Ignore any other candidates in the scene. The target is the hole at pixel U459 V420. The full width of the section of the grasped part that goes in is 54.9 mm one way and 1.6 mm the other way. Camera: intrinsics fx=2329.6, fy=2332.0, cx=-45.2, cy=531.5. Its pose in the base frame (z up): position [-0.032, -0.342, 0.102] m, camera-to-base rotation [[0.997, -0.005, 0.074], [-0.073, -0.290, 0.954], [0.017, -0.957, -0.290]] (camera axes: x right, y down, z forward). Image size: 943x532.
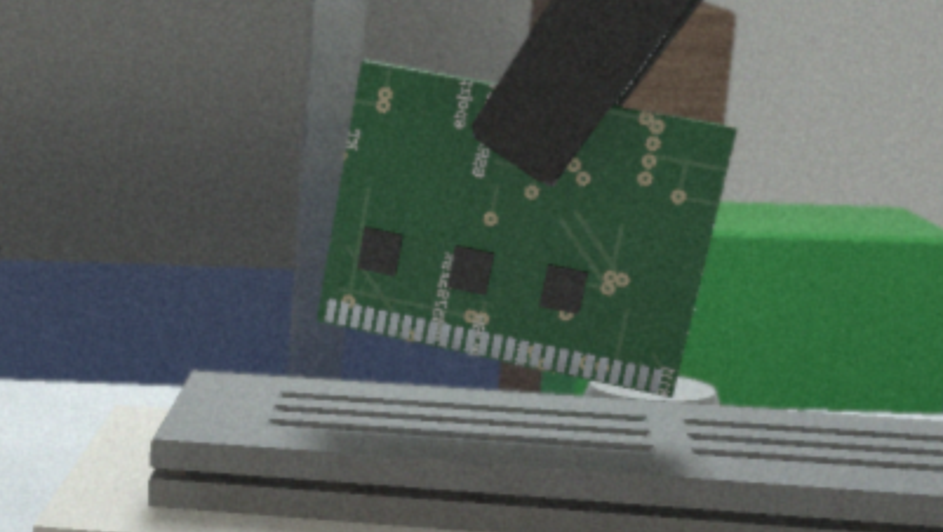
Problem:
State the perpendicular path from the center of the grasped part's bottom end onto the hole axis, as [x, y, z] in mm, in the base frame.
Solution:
[-4.1, 0.4, 0.0]

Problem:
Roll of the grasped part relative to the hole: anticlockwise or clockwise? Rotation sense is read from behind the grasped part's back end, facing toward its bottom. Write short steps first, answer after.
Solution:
Across its bottom, its midline runs from (322, 321) to (667, 396)
Matched to the hole, that would run from (317, 328) to (668, 387)
So it's rolled about 9° clockwise
Answer: clockwise

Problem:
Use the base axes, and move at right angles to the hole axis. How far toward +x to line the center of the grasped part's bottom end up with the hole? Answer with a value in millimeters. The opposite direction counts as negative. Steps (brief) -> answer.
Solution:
Move to the right ≈ -4.0 mm, along [0.95, -0.30, 0.00]
Move further from the camera ≈ -0.8 mm, along [0.30, 0.95, 0.00]
x: -4.0 × 0.95 + -0.8 × 0.3 = -4.0 mm
Answer: -4.0

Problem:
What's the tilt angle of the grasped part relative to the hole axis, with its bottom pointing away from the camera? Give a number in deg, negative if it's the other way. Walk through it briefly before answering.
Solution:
If it were straight, the grasped part would be seen about 78° from end-on
It's seen about 72° from end-on
Its back end leans 78 - 72 = 6° nearer to the camera, so its bottom points further from the camera
Answer: 6

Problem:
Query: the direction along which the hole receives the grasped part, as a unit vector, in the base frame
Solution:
[0.00, 0.00, -1.00]

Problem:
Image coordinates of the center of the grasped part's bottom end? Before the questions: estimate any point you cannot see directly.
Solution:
(491, 357)

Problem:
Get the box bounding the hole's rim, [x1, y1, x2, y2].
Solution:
[276, 405, 647, 435]

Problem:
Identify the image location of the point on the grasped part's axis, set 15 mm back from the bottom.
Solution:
(510, 264)

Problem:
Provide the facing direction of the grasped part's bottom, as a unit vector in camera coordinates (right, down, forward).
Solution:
[-0.10, 0.91, 0.41]

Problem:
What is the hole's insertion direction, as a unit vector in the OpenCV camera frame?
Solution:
[-0.02, 0.96, 0.29]

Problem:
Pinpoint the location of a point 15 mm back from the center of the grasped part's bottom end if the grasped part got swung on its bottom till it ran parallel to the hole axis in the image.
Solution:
(499, 260)

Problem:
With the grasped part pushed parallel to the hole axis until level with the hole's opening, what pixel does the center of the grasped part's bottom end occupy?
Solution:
(485, 420)
